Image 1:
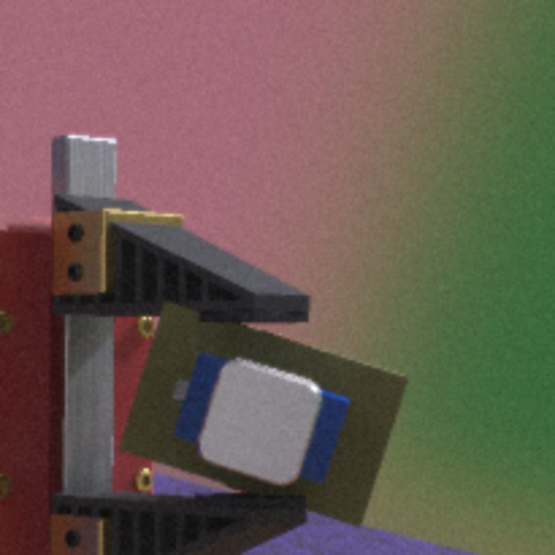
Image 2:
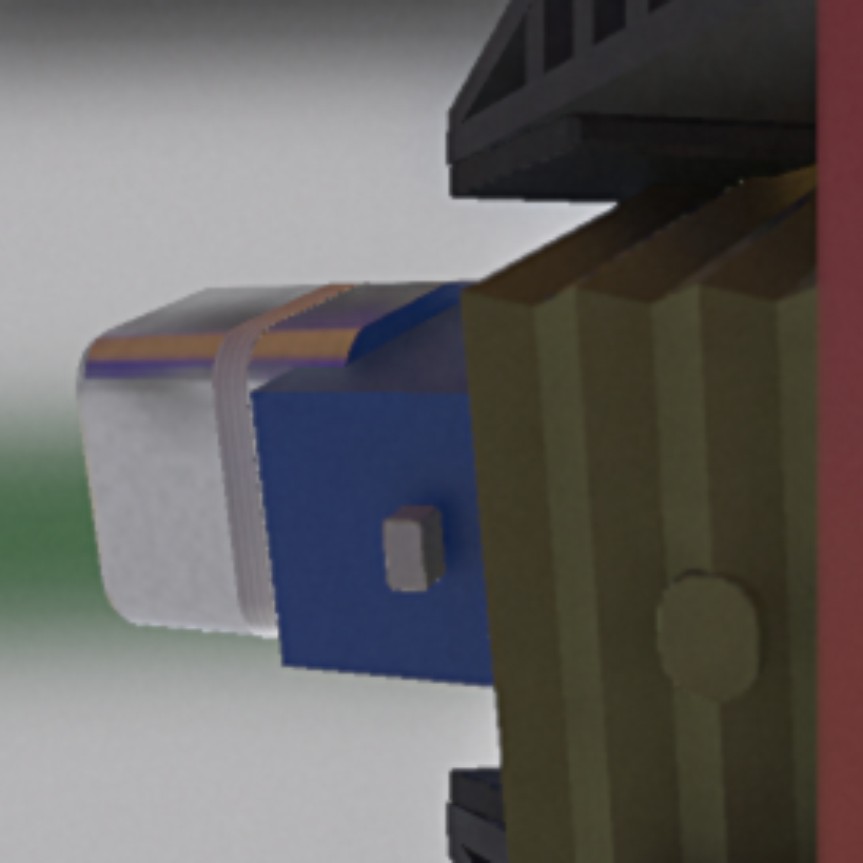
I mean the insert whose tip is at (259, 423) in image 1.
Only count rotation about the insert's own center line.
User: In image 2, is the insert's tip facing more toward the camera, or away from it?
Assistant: away
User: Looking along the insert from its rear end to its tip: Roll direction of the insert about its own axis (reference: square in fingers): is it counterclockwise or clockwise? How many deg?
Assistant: counterclockwise, 17.1°
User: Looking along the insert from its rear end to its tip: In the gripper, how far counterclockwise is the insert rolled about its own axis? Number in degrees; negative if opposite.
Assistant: 17.1
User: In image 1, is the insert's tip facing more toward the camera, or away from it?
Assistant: toward
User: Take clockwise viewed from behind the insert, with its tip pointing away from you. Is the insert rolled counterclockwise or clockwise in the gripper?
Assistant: counterclockwise
